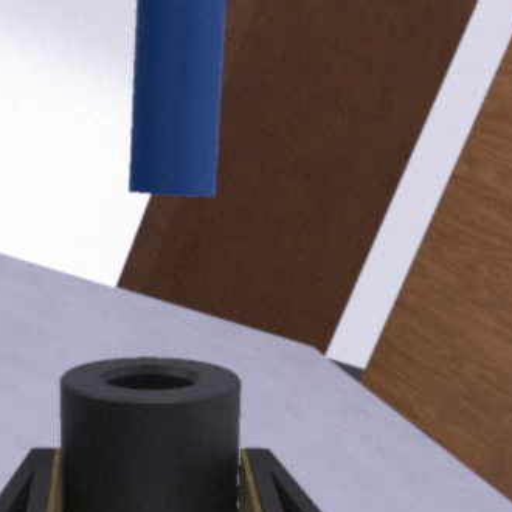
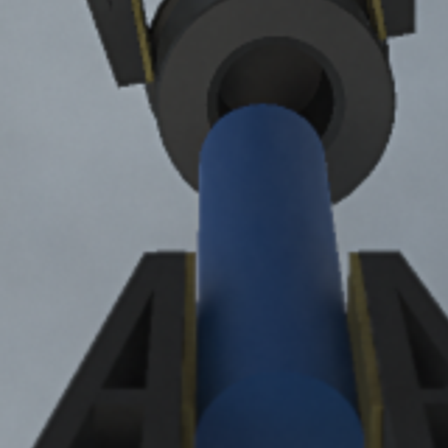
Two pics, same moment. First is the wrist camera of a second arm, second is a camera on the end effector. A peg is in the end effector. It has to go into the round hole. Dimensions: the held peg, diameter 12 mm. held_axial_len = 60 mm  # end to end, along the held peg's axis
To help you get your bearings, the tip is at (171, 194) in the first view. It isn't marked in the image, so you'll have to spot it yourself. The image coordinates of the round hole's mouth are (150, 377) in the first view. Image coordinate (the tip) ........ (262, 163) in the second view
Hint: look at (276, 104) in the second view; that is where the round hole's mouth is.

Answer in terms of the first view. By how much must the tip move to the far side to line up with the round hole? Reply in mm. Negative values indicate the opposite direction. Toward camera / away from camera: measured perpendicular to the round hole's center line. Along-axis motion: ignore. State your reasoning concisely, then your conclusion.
Tip at (171, 194), round hole at (150, 377)
Gap along the axis ≈ 25.8 mm
Pushed straight in, it lands at (169, 377)
Its miss has a component of 0.2 px to the far side
Scale that way ≈ 1.7 px/mm
Offset = 0.2 / 1.7 = 0.1 mm
Final answer: -0.1

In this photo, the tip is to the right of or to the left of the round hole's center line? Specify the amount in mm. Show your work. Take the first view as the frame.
Tip at (171, 194), round hole at (150, 377)
Gap along the axis ≈ 25.8 mm
Pushed straight in, it lands at (169, 377)
Its miss has a component of 18.7 px right
Scale that way ≈ 7.0 px/mm
Offset = 18.7 / 7.0 = 2.7 mm
Final answer: 2.7 mm right

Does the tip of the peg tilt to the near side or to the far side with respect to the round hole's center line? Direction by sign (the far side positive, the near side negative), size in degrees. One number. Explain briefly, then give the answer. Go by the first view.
If it were straight, the peg would be seen about 84° from end-on
It's seen about 90° from end-on
Its back end leans 90 - 84 = 6° to the far side, so its tip points to the near side
Final answer: -6

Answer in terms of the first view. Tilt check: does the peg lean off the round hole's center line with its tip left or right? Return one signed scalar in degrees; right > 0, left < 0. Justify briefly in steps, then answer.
Tip at (171, 194)
20 mm back along its center line: (179, 45)
If it were straight, that would be at (173, 44)
The difference has a component of 5.9 px right
At about 7.44 px/mm, that's 5.9 / 7.44 = 0.8 mm
Its back end leans asin(0.8 / 20) = 2° that way, so its tip points left
Final answer: -2
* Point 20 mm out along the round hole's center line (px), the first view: (151, 237)
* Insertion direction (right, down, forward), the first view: [-0.01, 0.97, 0.25]
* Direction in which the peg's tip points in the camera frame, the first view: [-0.05, 0.99, 0.15]
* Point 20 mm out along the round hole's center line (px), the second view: (286, 145)
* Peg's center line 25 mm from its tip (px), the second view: (268, 261)
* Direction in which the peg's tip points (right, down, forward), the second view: [-0.01, -0.30, 0.95]
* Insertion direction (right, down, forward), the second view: [-0.04, -0.19, 0.98]
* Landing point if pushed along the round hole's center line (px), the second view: (251, 109)
